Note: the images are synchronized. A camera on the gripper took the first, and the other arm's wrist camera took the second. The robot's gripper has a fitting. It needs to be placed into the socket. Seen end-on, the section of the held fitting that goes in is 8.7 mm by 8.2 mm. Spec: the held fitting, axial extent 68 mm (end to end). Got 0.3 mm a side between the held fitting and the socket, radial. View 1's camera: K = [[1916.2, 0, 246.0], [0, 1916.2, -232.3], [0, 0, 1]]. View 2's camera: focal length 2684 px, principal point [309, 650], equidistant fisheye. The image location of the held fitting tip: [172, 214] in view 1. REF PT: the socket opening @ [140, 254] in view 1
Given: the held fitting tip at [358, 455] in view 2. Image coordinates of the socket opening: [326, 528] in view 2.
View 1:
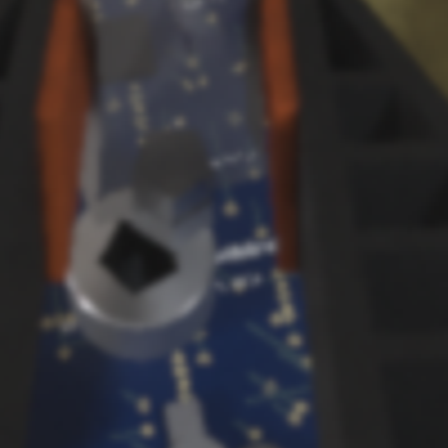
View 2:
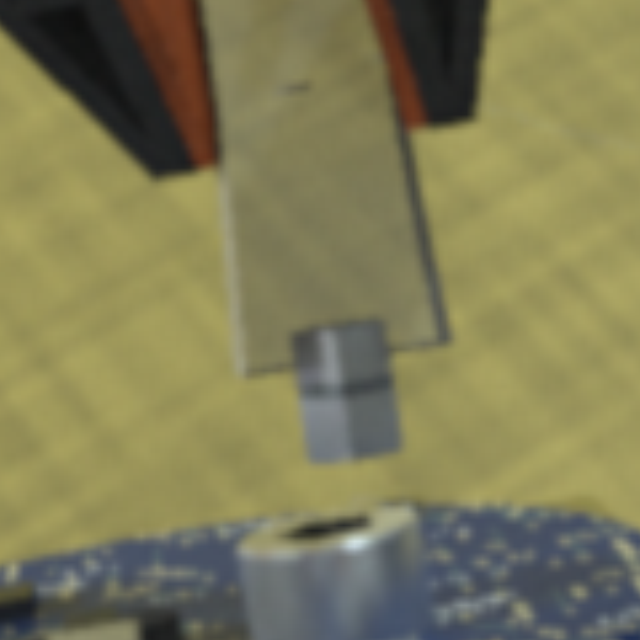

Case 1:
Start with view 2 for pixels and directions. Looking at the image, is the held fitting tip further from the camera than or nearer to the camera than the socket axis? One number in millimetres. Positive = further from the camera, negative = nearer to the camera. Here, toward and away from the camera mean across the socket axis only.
+1.5

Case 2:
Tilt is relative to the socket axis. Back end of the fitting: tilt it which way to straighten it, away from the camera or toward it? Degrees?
Toward the camera, 3°

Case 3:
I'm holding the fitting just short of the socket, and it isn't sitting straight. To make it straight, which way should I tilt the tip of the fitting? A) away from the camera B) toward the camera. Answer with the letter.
A

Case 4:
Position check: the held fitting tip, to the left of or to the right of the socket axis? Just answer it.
Right

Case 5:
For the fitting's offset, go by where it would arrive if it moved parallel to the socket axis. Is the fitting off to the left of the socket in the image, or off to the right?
It's off to the right.

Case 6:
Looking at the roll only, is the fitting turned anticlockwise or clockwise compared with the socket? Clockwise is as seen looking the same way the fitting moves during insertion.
Anticlockwise
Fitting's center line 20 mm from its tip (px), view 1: [173, 121]
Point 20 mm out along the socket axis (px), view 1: [134, 174]
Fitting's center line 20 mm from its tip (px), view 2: [325, 233]
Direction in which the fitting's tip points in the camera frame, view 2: [0.15, 0.97, 0.19]
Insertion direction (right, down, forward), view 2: [0.17, 0.96, 0.24]
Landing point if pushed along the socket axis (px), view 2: [369, 517]
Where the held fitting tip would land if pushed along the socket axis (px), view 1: [173, 236]

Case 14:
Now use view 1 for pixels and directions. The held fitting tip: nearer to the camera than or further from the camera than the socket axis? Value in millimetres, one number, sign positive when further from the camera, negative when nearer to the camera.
+1.8

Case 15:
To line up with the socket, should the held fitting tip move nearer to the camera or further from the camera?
Nearer

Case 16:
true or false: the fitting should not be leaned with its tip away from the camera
false

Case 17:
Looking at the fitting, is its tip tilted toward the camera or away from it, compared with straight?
toward

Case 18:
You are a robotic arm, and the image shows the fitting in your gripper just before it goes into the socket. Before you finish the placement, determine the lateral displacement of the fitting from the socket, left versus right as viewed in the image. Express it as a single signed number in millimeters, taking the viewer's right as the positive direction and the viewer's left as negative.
+3.7 mm
